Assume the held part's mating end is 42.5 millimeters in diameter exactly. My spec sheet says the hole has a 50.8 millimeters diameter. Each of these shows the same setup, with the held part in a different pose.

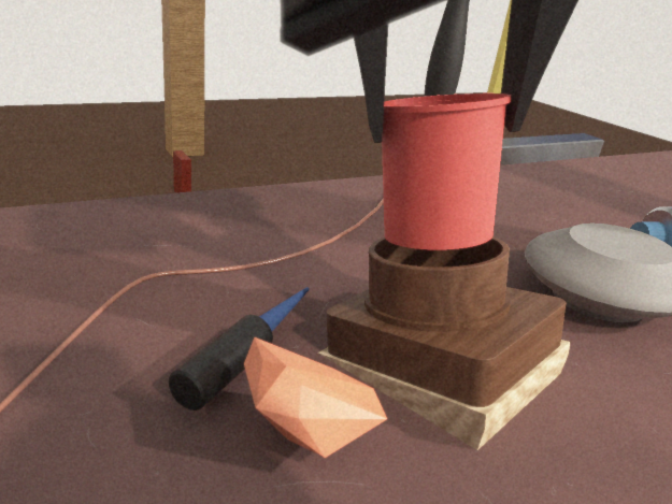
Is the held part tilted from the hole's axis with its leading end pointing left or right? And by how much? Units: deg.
0 deg

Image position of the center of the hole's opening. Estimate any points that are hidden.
(436, 247)

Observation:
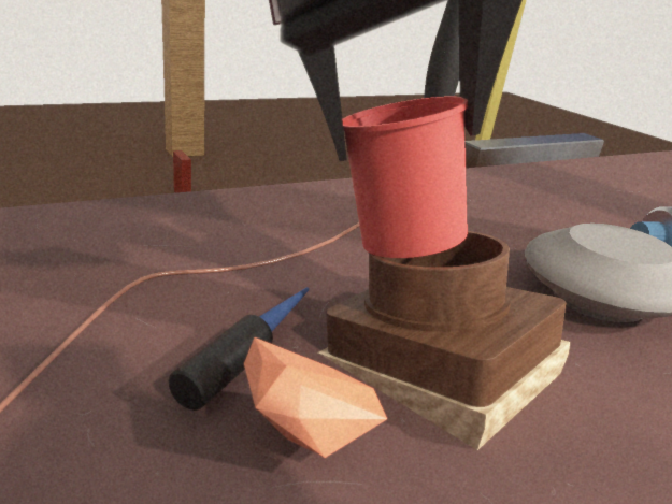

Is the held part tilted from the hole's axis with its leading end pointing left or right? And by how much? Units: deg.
6 deg right

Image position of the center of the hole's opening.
(436, 247)

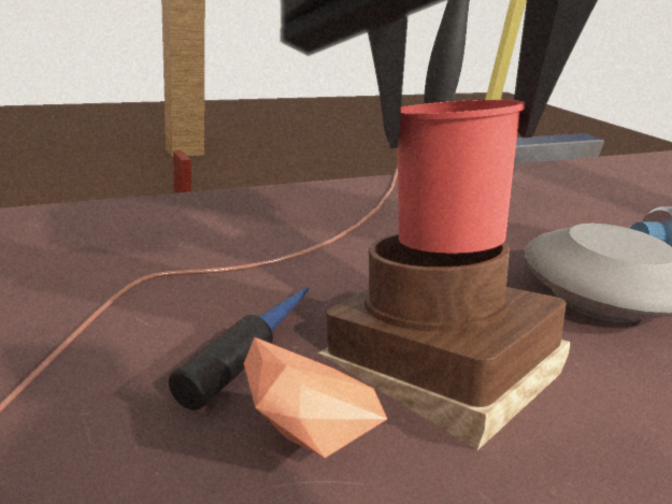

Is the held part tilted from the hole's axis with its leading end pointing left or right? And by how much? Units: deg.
0 deg

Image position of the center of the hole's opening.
(436, 247)

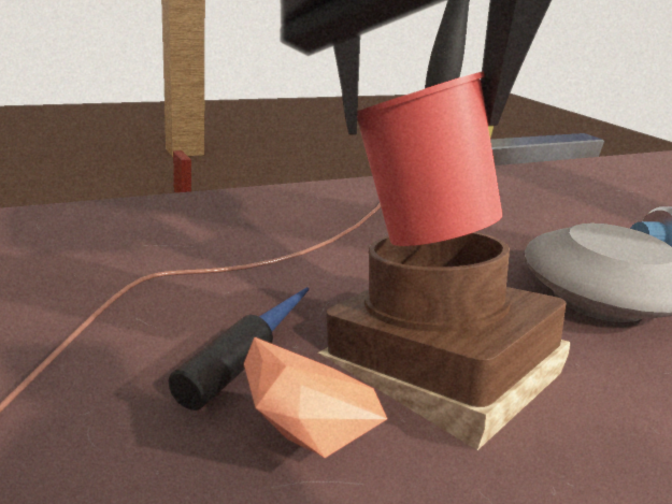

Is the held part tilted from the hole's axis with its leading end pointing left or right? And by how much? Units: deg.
14 deg right

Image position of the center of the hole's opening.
(436, 247)

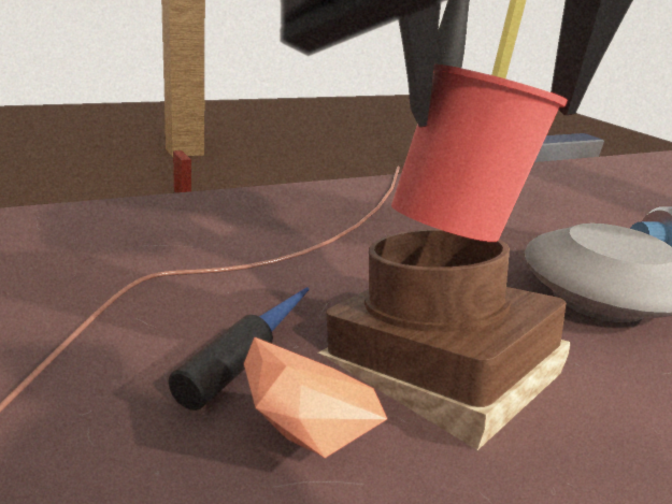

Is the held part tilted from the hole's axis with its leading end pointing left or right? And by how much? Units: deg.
19 deg left

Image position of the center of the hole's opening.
(436, 247)

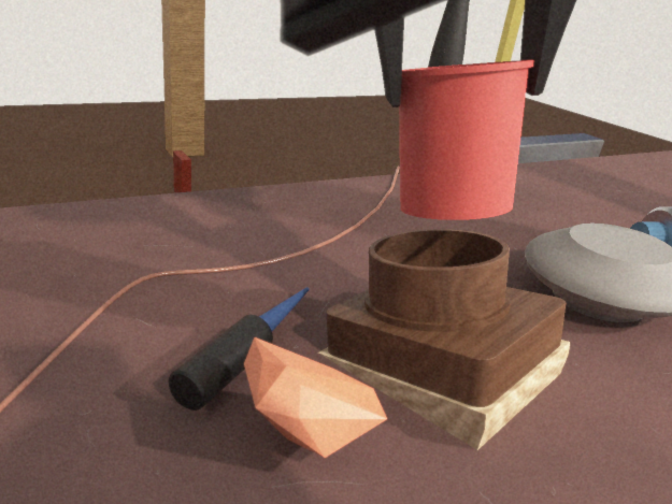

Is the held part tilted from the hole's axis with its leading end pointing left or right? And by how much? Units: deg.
0 deg

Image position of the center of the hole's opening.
(436, 247)

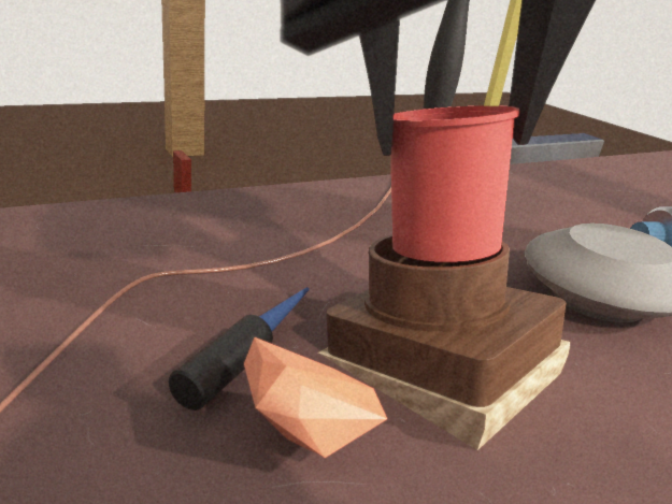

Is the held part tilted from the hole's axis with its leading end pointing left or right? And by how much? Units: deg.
0 deg

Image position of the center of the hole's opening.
(436, 247)

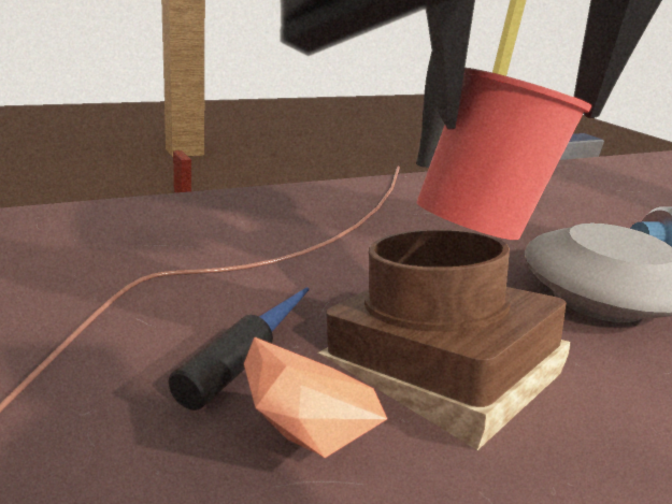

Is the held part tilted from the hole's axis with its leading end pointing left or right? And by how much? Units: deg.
20 deg left

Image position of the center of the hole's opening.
(436, 247)
